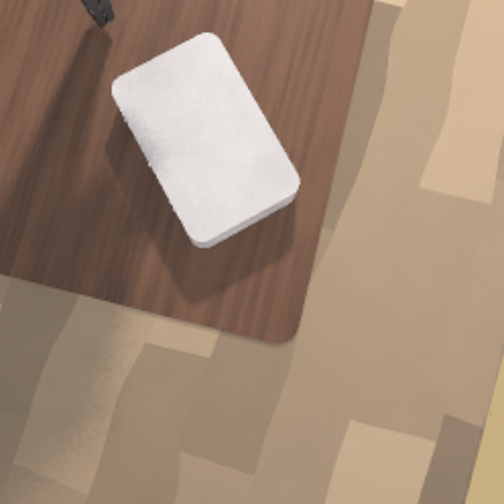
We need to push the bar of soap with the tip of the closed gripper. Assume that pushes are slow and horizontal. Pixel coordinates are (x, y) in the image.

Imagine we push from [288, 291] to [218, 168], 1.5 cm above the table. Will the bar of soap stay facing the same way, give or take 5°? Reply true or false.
true
